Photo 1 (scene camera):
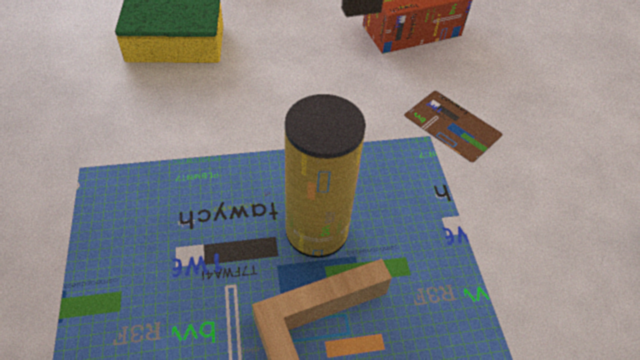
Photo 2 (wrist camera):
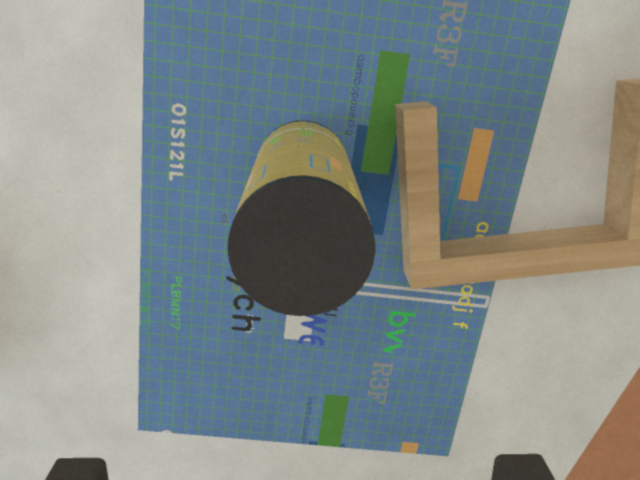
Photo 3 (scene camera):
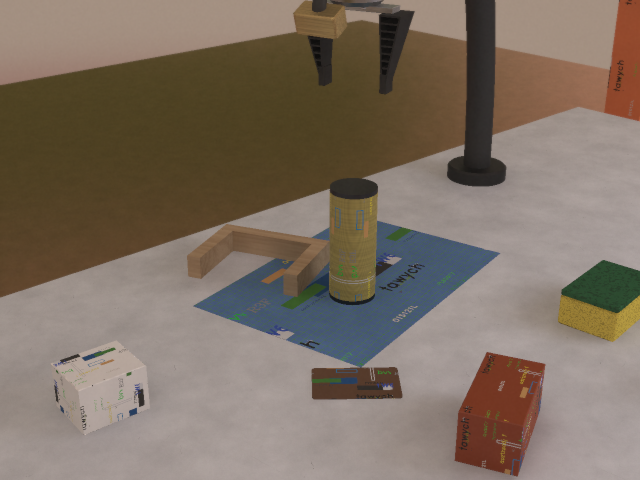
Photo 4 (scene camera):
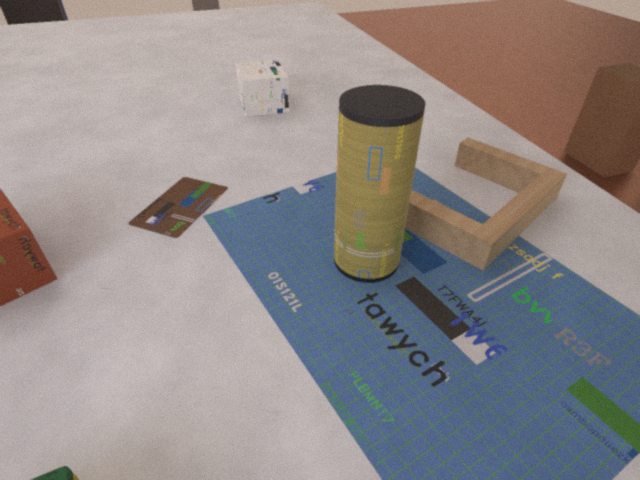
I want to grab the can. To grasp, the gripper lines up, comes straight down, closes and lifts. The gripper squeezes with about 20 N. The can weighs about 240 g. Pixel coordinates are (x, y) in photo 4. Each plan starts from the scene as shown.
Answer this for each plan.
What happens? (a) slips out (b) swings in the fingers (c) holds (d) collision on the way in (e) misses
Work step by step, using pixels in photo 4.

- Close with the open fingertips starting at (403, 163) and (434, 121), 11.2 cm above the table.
Way in: clear.
The fingers overlap it by 2.2 cm from their tips.
They meet a corner or a slope.
That's too steep for friction to hold.
Answer: a

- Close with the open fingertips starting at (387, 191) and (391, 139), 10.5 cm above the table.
Way in: a finger hits the can at (409, 94).
Answer: d

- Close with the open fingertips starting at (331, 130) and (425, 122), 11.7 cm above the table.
Way in: clear.
The fingers overlap it by 1.7 cm from their tips.
Width at the pads: 5.2 cm
Once gripped, the pads press on it head-on.
Weight: about 240 g
Center of mass: (373, 191), 0.1 cm horizontally from the middle of where it's gripped
The pads can hold that.
Answer: c

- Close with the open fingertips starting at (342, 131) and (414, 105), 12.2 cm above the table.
Way in: clear.
The fingers overlap it by 1.2 cm from their tips.
Width at the pads: 5.2 cm
Once gripped, the pads press on it head-on.
Weight: about 240 g
Center of mass: (373, 191), 0.1 cm horizontally from the middle of where it's gripped
The pads can hold that.
Answer: c

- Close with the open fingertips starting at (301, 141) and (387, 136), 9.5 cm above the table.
Way in: a finger hits the can at (397, 87).
Answer: d

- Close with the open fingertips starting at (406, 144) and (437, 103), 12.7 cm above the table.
Way in: clear.
The fingers overlap it by 0.7 cm from their tips.
They meet a corner or a slope.
That's too steep for friction to hold.
Answer: a

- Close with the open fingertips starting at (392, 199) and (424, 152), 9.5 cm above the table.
Way in: clear.
The fingers overlap it by 3.9 cm from their tips.
They meet a corner or a slope.
That's too steep for friction to hold.
Answer: a

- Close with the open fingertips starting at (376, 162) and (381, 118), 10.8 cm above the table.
Way in: clear.
The fingers overlap it by 2.6 cm from their tips.
Width at the pads: 5.2 cm
Once gripped, the pads press on it head-on.
Weight: about 240 g
Center of mass: (373, 191), 0.1 cm horizontally from the middle of where it's gripped
The pads can hold that.
Answer: c
